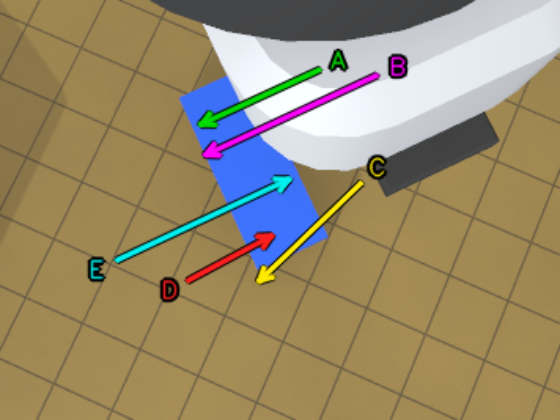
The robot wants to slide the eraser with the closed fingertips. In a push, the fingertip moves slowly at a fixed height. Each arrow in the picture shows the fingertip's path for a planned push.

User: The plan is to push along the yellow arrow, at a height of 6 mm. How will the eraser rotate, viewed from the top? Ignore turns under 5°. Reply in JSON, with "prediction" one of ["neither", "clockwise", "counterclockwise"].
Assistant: {"prediction": "clockwise"}
